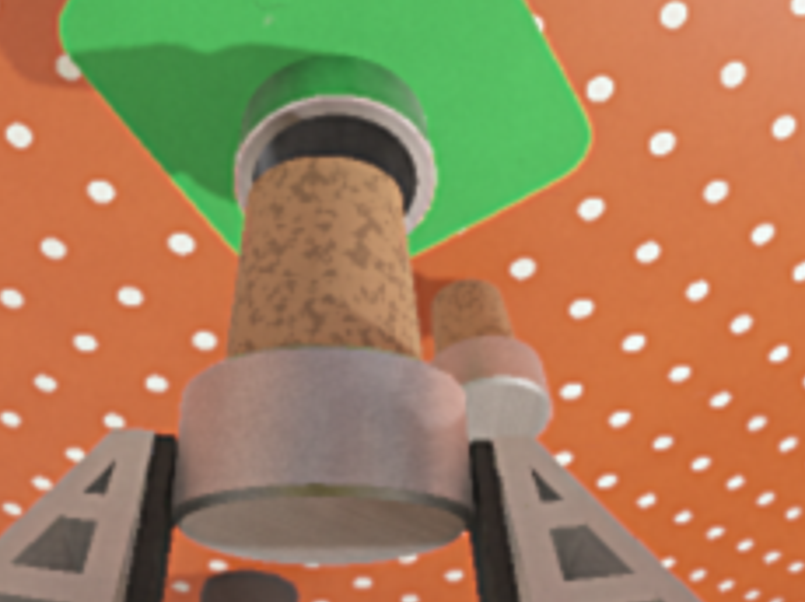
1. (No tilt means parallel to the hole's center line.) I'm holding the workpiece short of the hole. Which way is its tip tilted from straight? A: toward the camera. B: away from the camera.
A
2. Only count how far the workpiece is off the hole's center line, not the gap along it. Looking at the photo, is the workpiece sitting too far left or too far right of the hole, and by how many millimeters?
Too far left, 1.5 mm
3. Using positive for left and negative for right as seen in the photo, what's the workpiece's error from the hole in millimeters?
+1.5 mm
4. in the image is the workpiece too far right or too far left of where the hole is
too far left
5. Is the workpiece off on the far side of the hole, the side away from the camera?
No
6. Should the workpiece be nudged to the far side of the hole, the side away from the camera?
Yes
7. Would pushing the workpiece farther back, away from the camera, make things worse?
No
